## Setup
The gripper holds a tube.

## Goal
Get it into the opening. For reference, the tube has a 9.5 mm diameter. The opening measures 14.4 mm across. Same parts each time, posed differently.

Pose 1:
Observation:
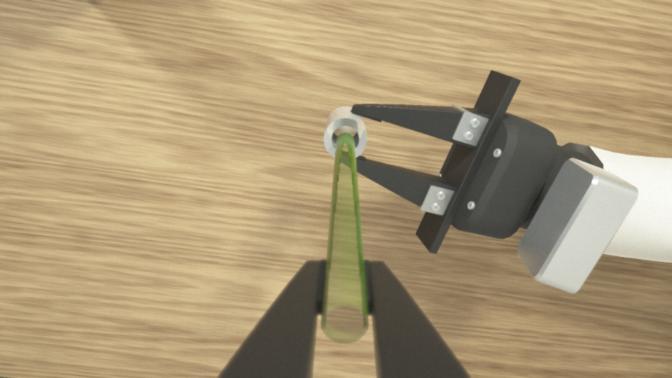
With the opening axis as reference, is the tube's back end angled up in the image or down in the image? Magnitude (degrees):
0 degrees
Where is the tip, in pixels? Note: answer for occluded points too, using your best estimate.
(345, 141)
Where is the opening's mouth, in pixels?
(345, 139)
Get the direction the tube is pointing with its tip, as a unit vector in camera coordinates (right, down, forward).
[0.02, -0.35, 0.94]

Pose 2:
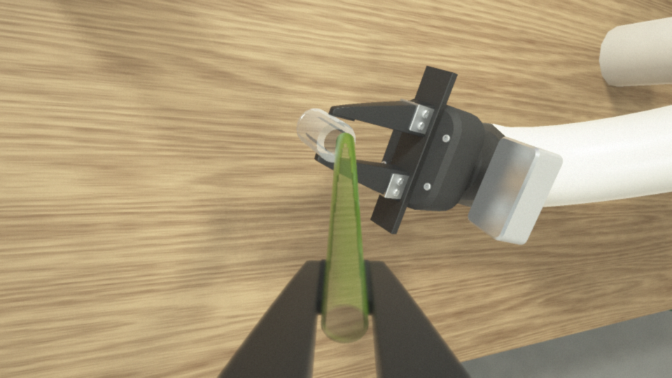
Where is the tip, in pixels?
(345, 141)
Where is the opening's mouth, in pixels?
(336, 142)
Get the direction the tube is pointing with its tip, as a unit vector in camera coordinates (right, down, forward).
[0.02, -0.35, 0.94]

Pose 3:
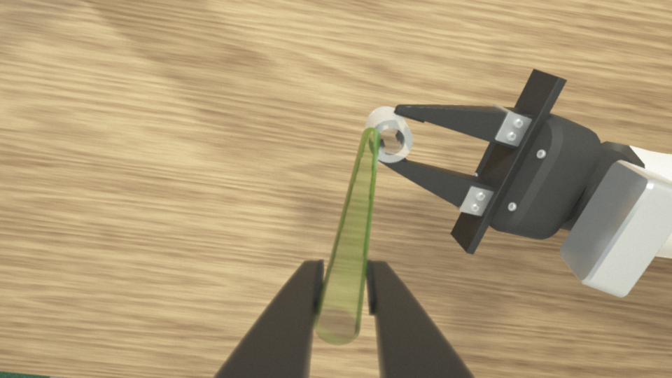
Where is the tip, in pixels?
(371, 136)
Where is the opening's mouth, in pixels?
(390, 141)
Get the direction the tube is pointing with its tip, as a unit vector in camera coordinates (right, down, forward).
[0.12, -0.37, 0.92]

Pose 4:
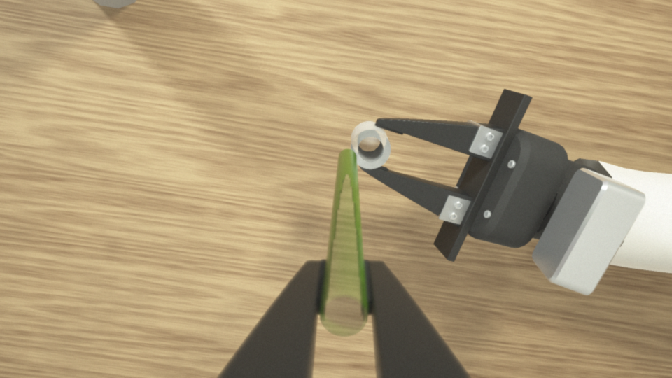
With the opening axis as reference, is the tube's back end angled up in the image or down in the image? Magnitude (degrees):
0 degrees
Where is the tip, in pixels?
(347, 157)
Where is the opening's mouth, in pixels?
(370, 149)
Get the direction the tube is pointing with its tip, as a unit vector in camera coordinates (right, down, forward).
[0.03, -0.28, 0.96]

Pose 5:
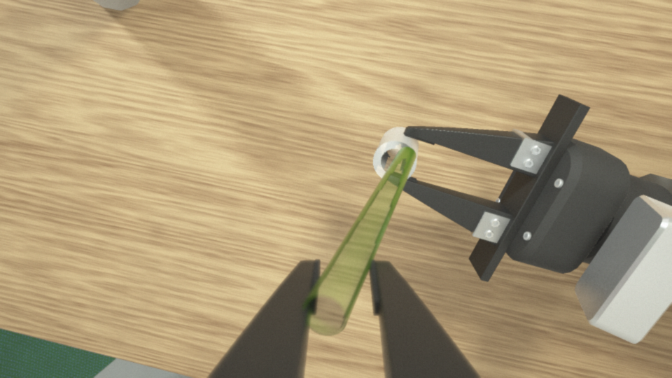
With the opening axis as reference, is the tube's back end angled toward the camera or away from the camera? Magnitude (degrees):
Toward, 2 degrees
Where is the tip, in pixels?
(406, 155)
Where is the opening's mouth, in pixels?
(394, 162)
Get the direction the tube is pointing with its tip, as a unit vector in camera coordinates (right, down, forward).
[0.26, -0.29, 0.92]

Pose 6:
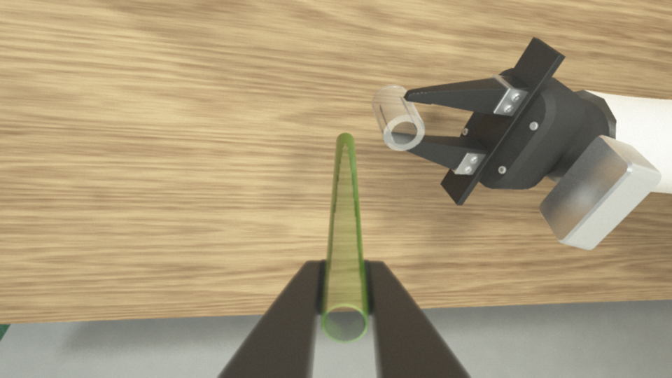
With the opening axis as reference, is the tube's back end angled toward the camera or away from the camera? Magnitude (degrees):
Toward, 21 degrees
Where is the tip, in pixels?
(345, 141)
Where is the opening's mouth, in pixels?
(404, 133)
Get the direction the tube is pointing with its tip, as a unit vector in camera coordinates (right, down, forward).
[0.02, -0.35, 0.94]
